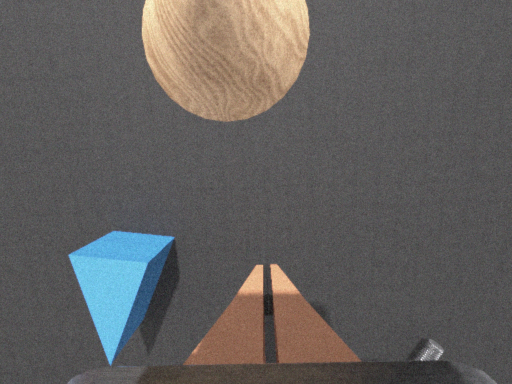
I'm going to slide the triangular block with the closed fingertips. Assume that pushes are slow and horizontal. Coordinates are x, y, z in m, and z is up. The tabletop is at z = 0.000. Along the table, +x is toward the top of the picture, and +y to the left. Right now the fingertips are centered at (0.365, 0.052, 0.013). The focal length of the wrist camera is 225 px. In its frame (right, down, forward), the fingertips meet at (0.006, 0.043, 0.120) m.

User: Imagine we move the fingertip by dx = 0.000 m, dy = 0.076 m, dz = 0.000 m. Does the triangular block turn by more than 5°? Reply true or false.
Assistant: true

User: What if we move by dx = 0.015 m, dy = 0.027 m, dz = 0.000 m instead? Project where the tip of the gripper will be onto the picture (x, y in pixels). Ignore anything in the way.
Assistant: (215, 245)

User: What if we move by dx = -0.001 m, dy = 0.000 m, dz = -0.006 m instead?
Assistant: (266, 269)

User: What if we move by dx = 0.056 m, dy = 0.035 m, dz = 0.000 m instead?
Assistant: (196, 167)

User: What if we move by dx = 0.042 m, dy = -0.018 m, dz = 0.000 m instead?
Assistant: (304, 196)

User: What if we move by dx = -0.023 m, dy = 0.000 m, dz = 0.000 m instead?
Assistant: (266, 312)
